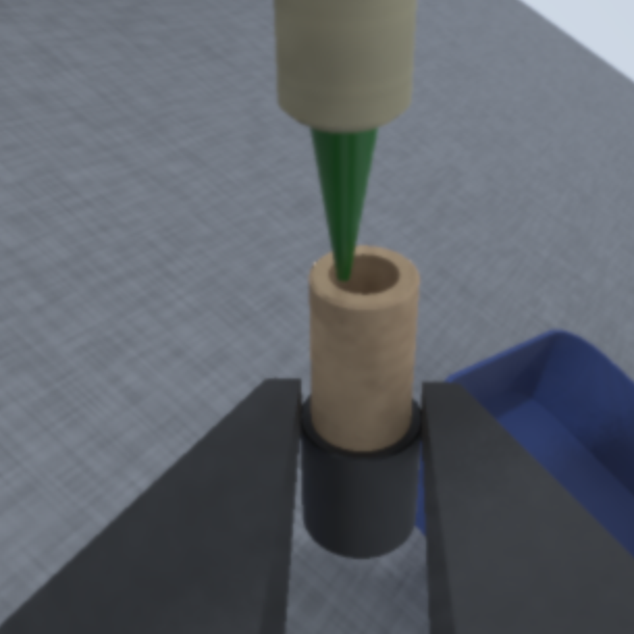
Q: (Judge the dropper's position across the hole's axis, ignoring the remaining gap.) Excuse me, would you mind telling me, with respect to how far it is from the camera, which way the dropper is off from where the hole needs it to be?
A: Too near the camera
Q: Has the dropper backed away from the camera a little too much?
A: No
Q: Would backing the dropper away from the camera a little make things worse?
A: No
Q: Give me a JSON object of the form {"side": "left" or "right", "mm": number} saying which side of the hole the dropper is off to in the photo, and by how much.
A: {"side": "left", "mm": 2.3}
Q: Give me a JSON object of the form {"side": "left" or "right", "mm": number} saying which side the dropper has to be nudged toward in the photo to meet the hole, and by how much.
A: {"side": "right", "mm": 2.3}
